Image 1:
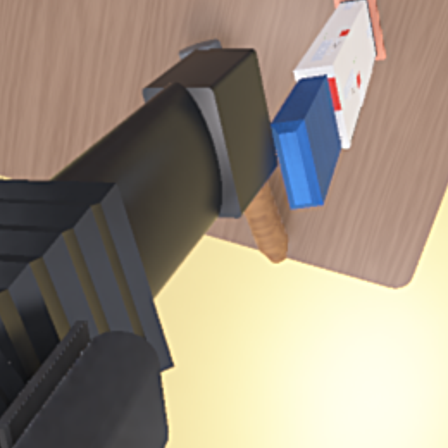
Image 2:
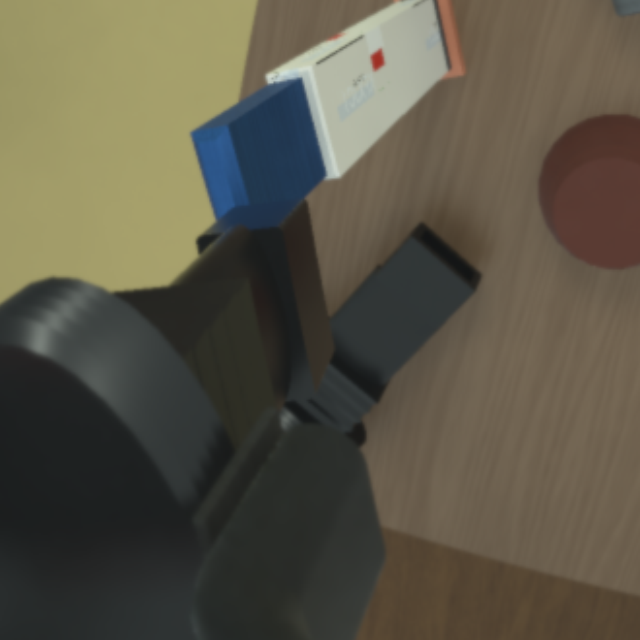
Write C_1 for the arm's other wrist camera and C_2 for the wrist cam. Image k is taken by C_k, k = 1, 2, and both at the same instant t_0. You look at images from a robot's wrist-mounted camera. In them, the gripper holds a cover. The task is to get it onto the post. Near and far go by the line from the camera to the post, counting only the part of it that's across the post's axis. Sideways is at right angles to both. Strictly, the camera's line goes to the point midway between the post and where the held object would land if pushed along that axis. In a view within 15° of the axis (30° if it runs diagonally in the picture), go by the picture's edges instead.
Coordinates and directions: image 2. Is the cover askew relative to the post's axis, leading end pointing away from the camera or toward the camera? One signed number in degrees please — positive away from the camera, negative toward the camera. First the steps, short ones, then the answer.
If it were straight, the cover would be seen about 33° from end-on
It's seen about 21° from end-on
Its rear end leans 33 - 21 = 12° toward the camera, so its leading end points away from the camera
Answer: +12
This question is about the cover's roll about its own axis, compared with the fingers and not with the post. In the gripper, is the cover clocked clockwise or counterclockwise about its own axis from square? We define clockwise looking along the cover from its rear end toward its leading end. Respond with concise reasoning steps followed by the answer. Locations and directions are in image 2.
Across its leading end, its midline runs from [268, 202] to [297, 356]
Square in the fingers, that would run from [274, 201] to [291, 356]
So it's rolled about 5° counterclockwise
Answer: counterclockwise
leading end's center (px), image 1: [237, 109]
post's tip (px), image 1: [295, 169]
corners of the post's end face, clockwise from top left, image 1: [278, 134], [295, 131], [312, 202], [295, 205]
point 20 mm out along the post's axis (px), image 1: [273, 217]
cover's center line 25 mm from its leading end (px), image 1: [169, 180]
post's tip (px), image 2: [220, 190]
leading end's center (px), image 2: [282, 281]
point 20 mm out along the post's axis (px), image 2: [158, 241]
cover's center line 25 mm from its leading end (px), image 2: [241, 339]
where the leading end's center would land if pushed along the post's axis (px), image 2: [288, 273]
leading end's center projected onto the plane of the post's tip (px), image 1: [241, 104]
